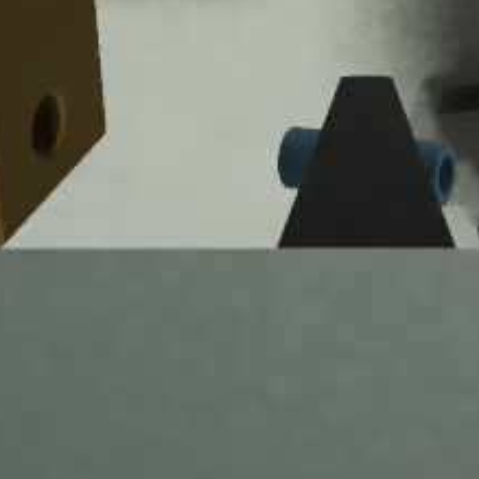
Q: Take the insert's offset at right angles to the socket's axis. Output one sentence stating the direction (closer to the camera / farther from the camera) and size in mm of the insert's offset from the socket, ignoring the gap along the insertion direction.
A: The insert is 5 mm farther from the camera.
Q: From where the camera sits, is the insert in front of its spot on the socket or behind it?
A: behind
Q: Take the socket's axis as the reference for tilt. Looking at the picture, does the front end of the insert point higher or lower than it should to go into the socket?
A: lower
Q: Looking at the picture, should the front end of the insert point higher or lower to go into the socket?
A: higher
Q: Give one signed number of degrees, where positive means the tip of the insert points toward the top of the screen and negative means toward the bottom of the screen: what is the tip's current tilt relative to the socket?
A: -3
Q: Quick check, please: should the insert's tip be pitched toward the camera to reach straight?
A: Yes
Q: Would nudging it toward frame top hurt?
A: Yes
